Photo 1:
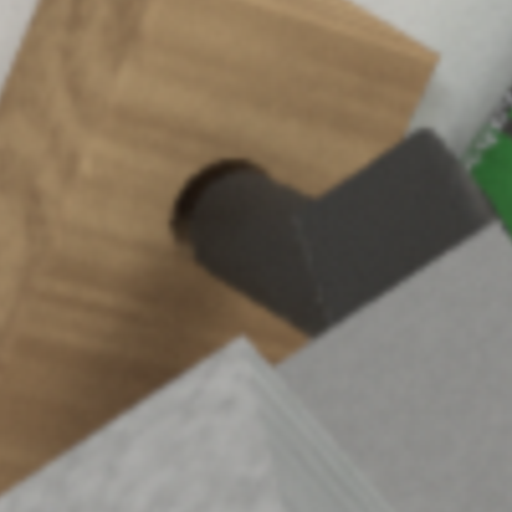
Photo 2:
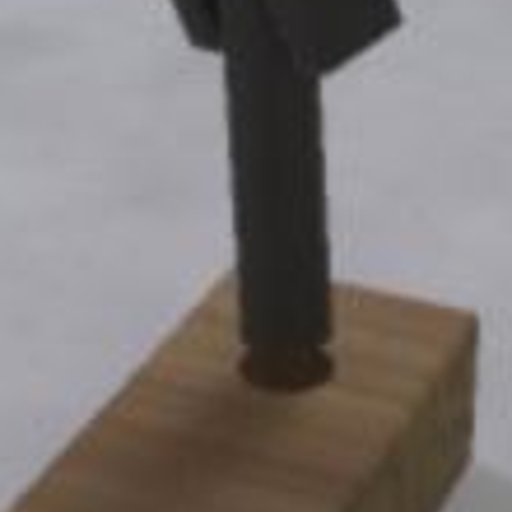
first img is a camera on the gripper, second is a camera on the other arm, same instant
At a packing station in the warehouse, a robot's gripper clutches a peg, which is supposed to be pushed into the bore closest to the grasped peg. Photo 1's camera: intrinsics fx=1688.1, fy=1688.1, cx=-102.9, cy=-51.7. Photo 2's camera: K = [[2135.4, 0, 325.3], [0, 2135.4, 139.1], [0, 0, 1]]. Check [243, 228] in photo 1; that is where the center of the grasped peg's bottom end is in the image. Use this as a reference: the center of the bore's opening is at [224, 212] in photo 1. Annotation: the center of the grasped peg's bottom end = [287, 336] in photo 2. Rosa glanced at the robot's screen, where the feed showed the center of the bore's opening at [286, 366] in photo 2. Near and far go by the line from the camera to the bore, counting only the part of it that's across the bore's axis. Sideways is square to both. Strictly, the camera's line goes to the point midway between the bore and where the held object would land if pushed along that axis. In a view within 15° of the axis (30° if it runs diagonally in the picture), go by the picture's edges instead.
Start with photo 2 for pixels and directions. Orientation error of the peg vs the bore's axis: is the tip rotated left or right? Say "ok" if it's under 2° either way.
Right
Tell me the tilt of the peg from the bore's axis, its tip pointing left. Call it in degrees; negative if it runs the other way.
-3.4
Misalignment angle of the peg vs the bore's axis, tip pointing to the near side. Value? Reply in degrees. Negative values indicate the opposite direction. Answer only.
14.0
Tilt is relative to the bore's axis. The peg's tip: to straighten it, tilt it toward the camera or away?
Away, by 14.0°.
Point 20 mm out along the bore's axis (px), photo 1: [348, 330]
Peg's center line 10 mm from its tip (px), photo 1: [296, 256]
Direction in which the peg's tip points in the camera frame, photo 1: [-0.21, -0.06, 0.98]
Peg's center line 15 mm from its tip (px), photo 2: [278, 192]
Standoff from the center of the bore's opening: 3.4 mm
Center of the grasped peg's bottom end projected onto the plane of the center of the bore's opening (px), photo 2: [287, 365]
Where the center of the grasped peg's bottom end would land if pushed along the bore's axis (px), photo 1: [224, 210]
